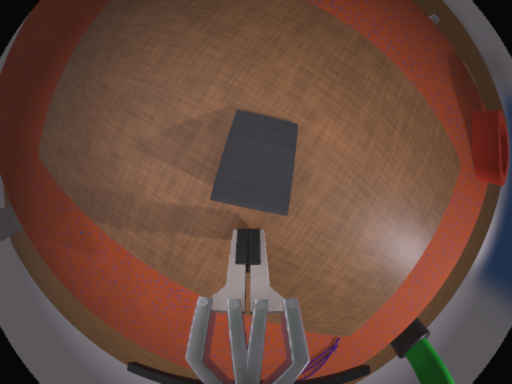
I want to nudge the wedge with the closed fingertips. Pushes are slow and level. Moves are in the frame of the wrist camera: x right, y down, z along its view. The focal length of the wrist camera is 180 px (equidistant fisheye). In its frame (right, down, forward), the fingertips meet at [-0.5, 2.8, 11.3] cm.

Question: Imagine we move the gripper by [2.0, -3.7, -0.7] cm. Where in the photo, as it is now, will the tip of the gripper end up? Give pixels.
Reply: [281, 176]

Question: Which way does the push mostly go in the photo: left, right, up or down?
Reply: up

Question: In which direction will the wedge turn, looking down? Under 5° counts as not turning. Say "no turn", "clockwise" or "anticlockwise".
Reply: anticlockwise

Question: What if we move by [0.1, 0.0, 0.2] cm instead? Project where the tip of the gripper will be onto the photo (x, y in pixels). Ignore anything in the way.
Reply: [249, 234]

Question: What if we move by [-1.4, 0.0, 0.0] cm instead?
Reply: [227, 234]
